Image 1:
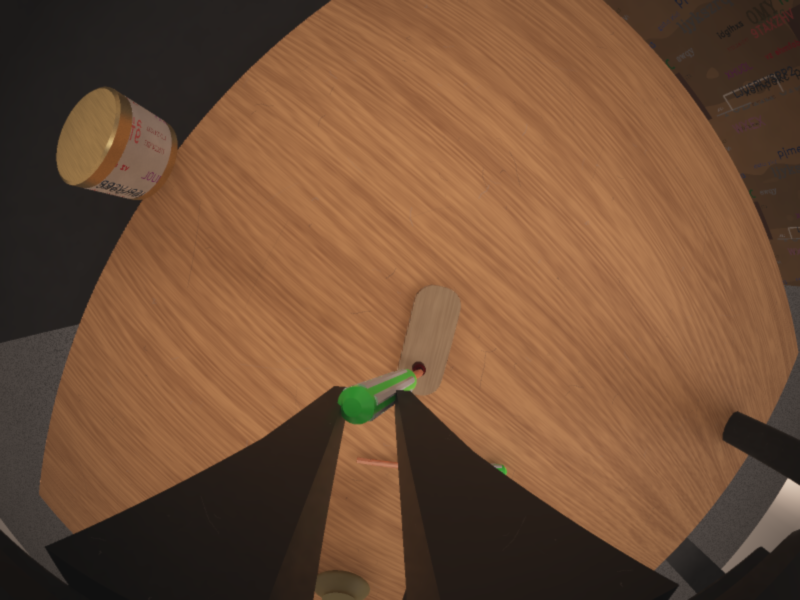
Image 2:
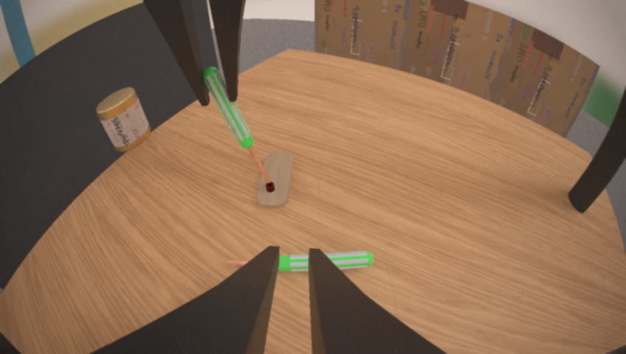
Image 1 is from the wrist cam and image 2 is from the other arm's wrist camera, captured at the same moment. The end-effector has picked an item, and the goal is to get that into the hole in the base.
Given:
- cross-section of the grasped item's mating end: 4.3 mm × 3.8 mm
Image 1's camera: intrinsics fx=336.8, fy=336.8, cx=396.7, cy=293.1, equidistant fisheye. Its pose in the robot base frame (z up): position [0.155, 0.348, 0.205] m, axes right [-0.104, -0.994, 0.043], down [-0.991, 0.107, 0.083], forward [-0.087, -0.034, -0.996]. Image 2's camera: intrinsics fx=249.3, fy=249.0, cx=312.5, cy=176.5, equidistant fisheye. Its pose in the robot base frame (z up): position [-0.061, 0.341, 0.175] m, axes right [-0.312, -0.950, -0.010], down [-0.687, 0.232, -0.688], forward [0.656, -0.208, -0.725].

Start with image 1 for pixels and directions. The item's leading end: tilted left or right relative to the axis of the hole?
right

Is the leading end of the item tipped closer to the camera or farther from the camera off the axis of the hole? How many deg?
17° farther

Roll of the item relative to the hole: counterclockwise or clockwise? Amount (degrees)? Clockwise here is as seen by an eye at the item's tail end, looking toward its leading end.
Unclear from this view: probably between 25° clockwise and 10° counterclockwise. I'd look again from closer, or from another side.
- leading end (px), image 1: (420, 372)
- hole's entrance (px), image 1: (419, 370)
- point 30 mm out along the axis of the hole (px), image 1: (425, 388)
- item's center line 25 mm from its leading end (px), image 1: (411, 377)
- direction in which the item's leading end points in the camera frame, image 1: [0.24, 0.13, 0.96]
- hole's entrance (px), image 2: (269, 184)
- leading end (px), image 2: (269, 181)
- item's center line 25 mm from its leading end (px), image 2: (256, 159)
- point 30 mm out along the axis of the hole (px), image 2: (264, 159)
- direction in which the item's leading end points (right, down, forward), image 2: [0.33, 0.75, 0.57]
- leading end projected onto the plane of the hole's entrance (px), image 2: (269, 184)
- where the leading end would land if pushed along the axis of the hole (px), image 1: (419, 370)
